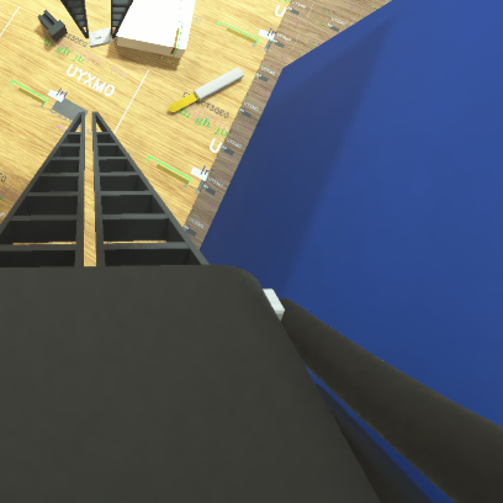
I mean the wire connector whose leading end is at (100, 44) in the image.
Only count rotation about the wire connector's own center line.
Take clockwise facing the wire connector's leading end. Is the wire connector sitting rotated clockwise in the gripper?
No

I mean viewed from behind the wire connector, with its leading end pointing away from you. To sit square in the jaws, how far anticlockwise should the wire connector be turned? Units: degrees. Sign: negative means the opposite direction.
26.4

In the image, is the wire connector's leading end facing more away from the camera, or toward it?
Toward
